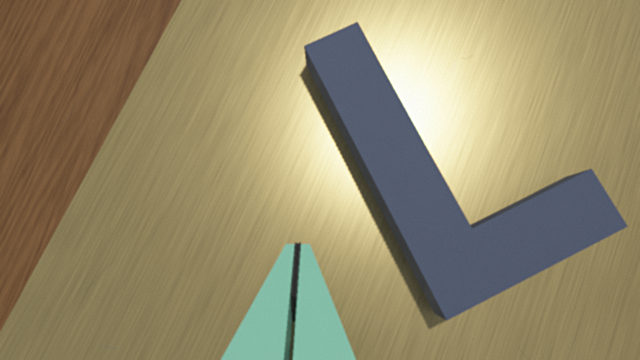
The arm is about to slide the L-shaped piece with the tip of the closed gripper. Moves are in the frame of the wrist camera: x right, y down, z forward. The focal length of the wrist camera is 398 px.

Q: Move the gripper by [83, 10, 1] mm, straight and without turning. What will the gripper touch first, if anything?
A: The L-shaped piece
